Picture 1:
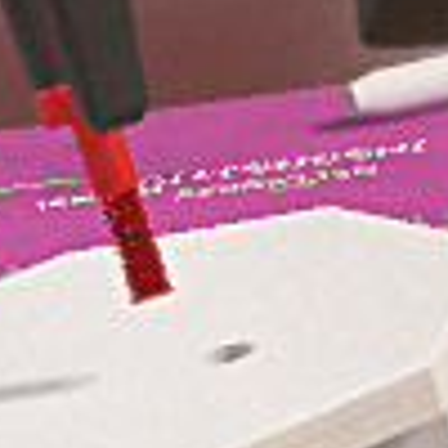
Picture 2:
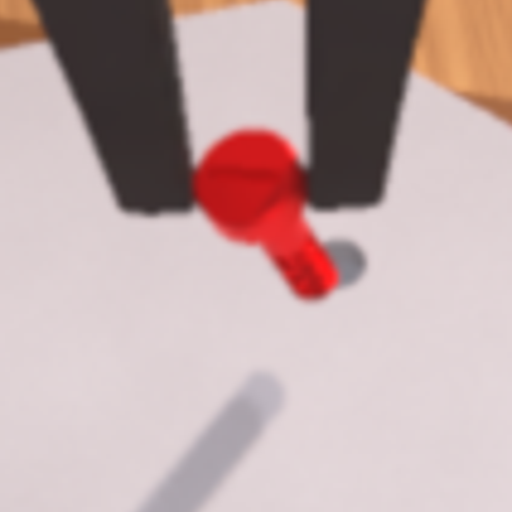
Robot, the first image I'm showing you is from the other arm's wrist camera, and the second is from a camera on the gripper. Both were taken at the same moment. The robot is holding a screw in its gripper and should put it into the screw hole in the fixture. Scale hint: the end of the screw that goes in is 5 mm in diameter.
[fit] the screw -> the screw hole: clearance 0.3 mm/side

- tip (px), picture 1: (153, 297)
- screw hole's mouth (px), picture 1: (227, 354)
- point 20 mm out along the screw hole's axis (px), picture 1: (174, 163)
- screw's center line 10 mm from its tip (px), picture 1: (121, 201)
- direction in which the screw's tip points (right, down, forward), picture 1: [0.32, 0.94, 0.06]
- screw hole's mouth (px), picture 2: (338, 263)
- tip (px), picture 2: (314, 280)
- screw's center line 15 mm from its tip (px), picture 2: (270, 213)
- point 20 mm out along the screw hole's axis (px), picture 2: (328, 170)
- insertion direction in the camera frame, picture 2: [0.04, 0.36, 0.93]
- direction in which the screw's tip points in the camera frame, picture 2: [0.24, 0.34, 0.91]
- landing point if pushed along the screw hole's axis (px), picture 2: (318, 310)
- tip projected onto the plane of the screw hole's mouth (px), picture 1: (173, 366)
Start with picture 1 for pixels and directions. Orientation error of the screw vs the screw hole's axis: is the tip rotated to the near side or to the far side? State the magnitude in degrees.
11° to the near side
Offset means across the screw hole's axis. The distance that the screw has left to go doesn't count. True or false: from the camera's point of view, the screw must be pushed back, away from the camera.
False
